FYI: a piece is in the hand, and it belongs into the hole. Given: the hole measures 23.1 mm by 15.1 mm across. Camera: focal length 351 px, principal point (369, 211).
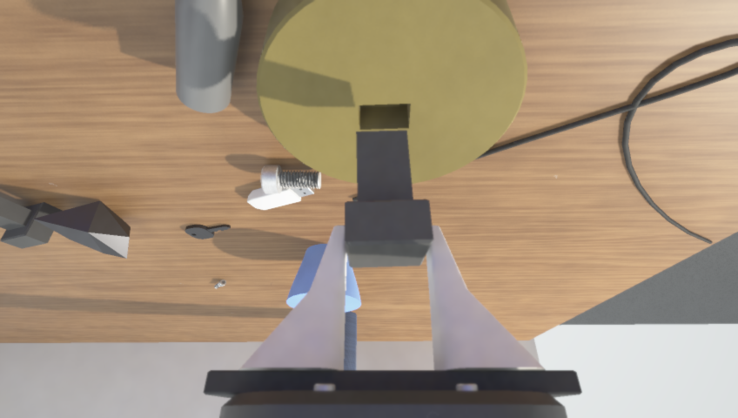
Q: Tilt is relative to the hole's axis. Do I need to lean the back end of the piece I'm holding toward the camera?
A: Yes.
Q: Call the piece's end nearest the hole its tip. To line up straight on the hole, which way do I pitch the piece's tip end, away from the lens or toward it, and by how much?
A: Away from the lens, 6°
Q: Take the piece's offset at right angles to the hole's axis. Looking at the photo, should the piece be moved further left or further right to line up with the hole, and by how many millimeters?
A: Further right, 1.6 mm
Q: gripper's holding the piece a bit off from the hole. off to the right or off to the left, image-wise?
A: to the left
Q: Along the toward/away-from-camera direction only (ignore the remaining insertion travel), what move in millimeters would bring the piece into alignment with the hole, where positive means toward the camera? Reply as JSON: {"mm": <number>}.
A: {"mm": -4.0}
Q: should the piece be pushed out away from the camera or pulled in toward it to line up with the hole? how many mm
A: pushed out away from the camera, 4.0 mm
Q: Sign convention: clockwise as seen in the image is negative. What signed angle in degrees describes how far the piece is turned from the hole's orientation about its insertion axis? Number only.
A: -3
